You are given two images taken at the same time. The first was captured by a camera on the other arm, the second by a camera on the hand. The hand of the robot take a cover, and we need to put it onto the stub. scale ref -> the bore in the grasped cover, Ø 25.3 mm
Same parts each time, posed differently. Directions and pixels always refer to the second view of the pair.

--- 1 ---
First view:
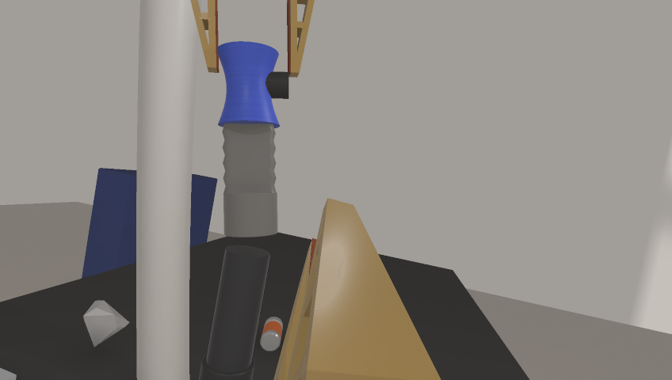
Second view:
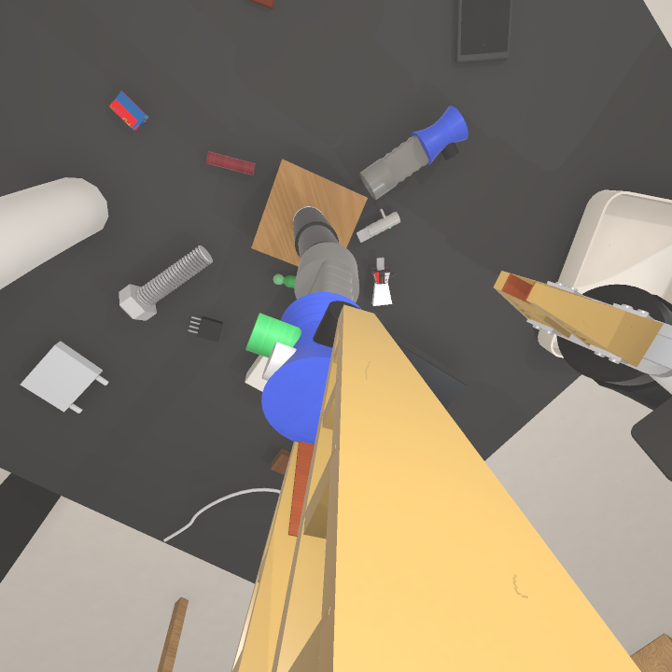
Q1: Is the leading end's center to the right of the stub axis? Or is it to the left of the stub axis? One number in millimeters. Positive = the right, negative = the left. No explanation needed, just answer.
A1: 1
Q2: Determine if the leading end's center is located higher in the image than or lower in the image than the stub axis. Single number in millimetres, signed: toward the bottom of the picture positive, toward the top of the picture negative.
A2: 0
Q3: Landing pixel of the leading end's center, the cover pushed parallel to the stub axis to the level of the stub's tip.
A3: (326, 265)

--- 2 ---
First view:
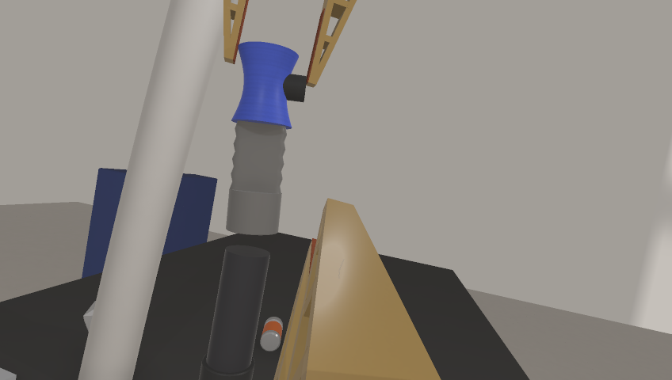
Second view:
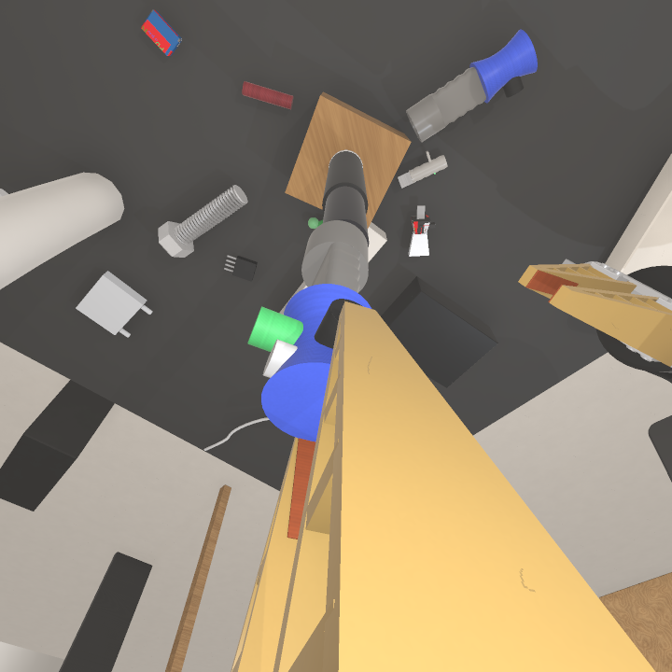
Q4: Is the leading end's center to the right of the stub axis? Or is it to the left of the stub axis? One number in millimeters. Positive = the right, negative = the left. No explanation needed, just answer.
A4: -3
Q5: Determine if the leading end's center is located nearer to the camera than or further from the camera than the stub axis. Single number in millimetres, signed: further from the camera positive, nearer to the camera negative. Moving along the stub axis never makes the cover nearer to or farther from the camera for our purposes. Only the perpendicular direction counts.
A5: -1
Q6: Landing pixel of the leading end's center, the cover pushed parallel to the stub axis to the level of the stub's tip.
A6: (338, 240)

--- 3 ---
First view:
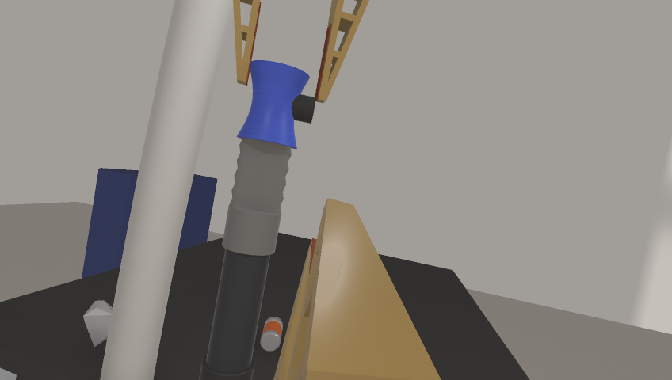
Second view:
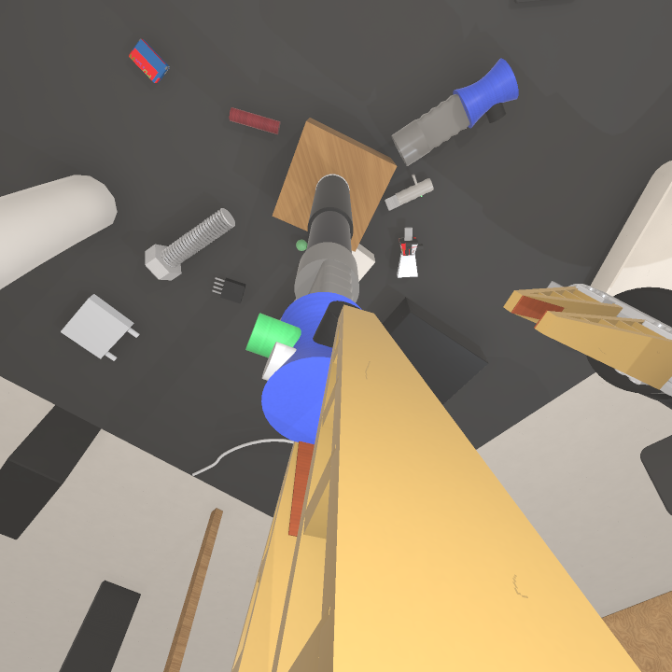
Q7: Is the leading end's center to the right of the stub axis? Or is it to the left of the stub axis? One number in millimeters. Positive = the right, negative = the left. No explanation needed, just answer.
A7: 0
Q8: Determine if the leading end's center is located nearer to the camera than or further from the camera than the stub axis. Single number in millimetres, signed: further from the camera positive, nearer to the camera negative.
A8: 0
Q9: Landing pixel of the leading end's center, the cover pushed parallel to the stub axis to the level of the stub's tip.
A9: (328, 269)

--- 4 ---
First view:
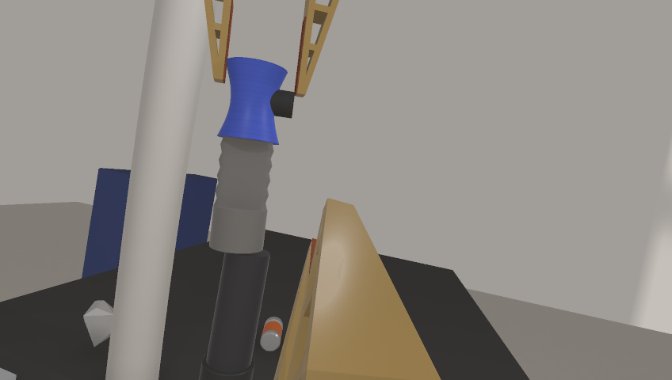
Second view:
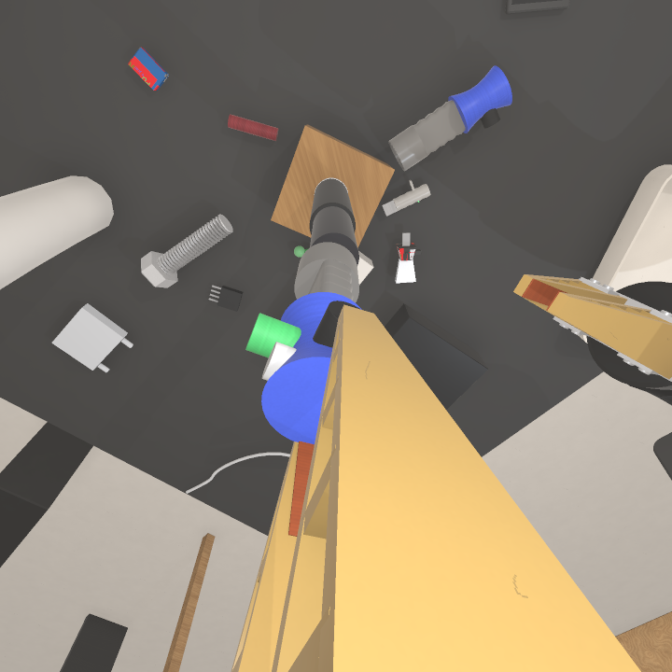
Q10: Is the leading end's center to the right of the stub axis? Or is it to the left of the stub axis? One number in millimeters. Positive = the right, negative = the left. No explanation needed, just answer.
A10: -3
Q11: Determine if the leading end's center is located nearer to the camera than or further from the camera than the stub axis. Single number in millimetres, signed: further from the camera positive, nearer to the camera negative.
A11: 6
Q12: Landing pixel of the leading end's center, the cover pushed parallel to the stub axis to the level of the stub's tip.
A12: (328, 269)
